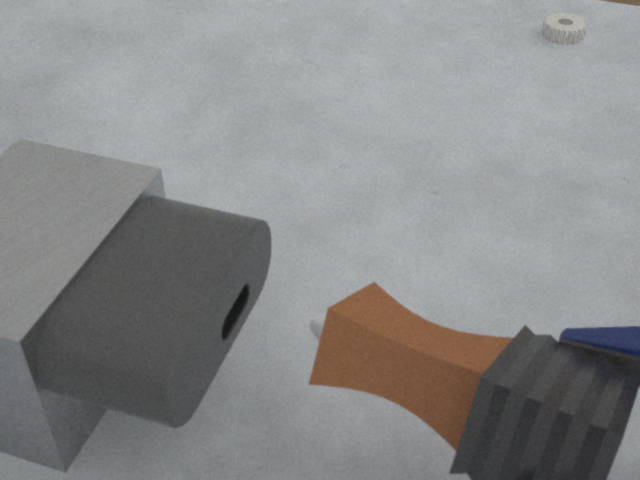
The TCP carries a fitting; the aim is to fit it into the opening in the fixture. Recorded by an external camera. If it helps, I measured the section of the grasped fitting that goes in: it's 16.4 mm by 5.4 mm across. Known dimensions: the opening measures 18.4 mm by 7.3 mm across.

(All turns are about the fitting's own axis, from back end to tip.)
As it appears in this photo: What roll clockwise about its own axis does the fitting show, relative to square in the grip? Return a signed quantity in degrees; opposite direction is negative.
26

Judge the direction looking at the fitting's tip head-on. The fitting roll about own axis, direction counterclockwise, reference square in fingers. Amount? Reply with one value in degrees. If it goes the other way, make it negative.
26

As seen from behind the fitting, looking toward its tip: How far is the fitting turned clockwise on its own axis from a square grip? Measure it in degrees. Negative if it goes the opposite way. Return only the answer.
26

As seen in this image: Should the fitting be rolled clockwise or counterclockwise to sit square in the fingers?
counterclockwise
